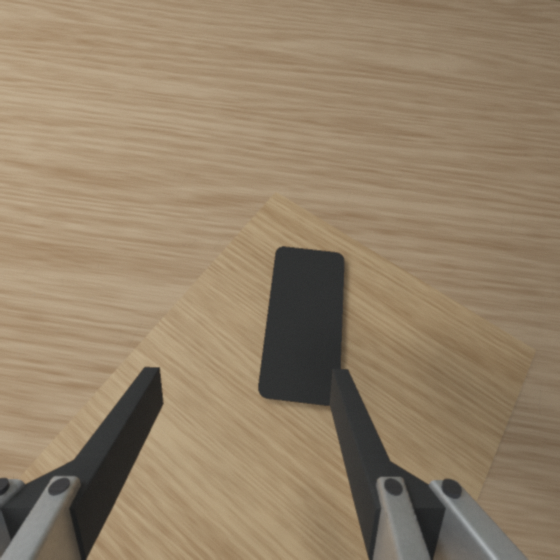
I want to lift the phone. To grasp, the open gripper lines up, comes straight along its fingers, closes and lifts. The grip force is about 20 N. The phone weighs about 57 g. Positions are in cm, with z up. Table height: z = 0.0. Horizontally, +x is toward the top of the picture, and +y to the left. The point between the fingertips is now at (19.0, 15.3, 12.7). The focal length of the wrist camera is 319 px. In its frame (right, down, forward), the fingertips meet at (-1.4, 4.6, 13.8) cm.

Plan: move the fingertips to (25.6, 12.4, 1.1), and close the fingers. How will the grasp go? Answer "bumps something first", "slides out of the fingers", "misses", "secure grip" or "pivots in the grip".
bumps something first

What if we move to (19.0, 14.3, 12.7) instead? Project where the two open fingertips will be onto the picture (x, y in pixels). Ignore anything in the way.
(186, 386) and (355, 387)

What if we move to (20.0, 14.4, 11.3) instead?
(194, 367) and (343, 369)

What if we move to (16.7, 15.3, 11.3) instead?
(165, 444) and (329, 445)

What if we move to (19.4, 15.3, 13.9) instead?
(154, 374) and (335, 375)

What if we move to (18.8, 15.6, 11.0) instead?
(166, 394) and (319, 395)

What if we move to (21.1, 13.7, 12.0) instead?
(207, 341) and (359, 343)

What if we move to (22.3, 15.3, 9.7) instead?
(187, 328) and (317, 330)

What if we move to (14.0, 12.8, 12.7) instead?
(210, 527) and (404, 526)
